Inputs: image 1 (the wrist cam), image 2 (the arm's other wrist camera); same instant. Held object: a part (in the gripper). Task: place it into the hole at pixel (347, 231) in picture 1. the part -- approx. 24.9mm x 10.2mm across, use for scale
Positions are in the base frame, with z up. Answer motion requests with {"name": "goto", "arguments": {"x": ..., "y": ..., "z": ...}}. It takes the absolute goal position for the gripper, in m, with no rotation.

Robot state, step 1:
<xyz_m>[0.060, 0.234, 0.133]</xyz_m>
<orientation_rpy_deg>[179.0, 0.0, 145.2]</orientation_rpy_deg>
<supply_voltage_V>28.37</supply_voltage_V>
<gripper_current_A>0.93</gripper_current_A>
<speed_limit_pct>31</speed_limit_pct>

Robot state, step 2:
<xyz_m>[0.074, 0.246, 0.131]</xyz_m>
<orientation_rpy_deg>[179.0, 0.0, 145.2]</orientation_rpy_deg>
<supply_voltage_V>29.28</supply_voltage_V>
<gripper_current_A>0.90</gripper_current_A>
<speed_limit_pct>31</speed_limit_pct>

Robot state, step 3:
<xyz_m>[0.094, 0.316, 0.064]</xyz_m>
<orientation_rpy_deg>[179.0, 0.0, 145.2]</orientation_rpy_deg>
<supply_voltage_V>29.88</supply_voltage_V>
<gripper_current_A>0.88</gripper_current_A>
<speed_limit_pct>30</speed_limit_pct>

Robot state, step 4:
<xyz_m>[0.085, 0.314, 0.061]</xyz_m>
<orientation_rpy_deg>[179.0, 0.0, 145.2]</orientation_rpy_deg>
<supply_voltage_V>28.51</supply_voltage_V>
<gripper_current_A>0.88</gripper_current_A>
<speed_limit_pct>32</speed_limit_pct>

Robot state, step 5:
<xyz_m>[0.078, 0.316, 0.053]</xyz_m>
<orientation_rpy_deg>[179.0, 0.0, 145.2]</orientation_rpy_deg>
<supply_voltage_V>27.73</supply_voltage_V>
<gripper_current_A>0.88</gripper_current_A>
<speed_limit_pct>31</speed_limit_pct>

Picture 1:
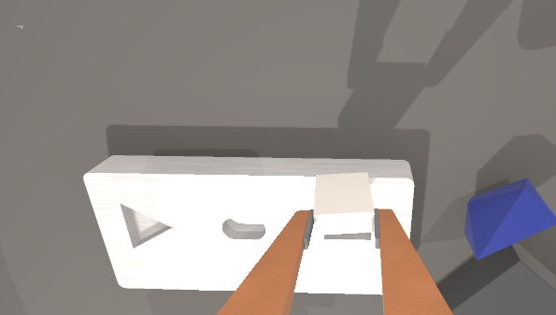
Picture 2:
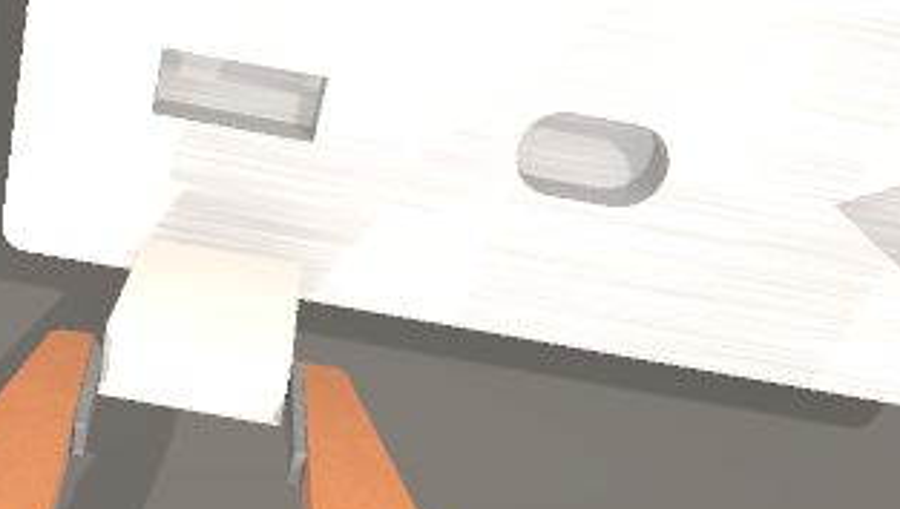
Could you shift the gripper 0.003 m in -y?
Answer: {"name": "goto", "arguments": {"x": 0.078, "y": 0.313, "z": 0.053}}
